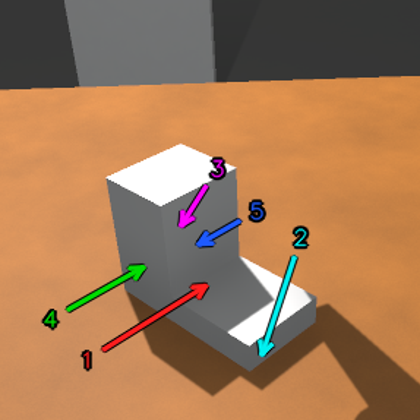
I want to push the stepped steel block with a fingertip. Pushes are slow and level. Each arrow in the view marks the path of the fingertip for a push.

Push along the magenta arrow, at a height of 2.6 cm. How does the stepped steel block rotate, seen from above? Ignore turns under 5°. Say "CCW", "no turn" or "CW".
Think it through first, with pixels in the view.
The push goes from (205, 186) to (181, 225).
In the view, it goes mostly down.
The center of mass is at (193, 250). Projected to the push's height, it's at (192, 242).
The push's line passes left of the center of mass.
Pushing down, left of the center of mass, turns it counterclockwise.
Answer: CCW
